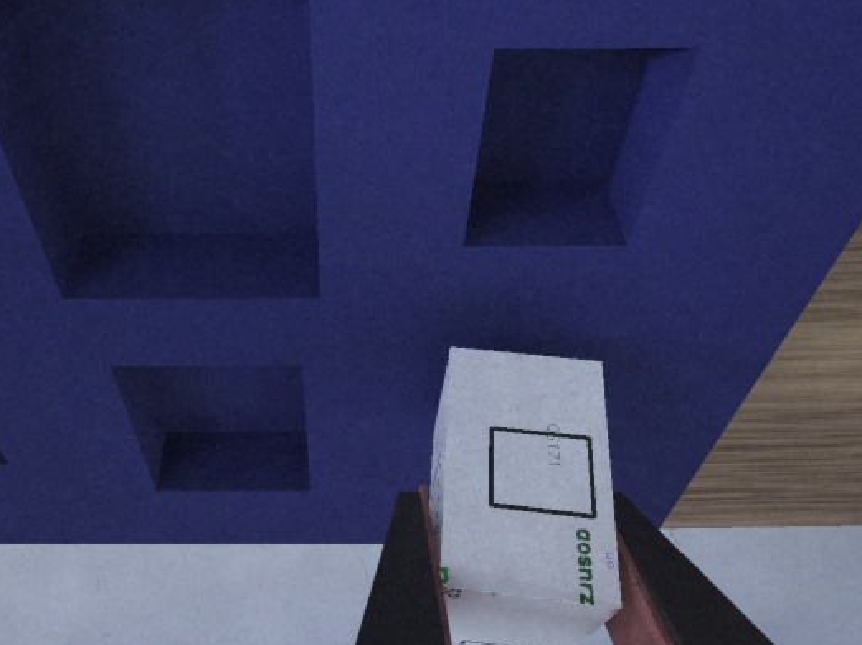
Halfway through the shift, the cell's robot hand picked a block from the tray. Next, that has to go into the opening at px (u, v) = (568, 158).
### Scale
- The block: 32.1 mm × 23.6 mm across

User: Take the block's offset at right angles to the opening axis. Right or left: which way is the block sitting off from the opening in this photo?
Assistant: left
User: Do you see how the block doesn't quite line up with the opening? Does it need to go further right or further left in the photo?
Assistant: It needs to go further right.
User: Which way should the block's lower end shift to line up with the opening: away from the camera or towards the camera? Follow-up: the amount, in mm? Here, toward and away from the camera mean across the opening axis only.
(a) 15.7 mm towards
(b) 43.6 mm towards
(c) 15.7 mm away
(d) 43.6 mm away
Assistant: b
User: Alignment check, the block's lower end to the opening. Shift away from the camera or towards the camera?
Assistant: Towards
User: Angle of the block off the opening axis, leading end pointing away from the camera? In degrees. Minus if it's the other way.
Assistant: -4.5
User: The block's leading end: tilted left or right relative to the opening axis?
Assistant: Right
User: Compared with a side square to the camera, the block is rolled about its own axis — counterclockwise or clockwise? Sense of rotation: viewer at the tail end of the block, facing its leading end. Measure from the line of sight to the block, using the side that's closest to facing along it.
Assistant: Clockwise
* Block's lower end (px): (509, 400)
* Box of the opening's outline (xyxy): [463, 47, 701, 246]
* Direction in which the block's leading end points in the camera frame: [0.12, -0.81, 0.57]
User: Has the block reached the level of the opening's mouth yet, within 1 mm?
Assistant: No
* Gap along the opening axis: 8.2 mm
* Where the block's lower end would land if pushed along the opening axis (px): (502, 363)
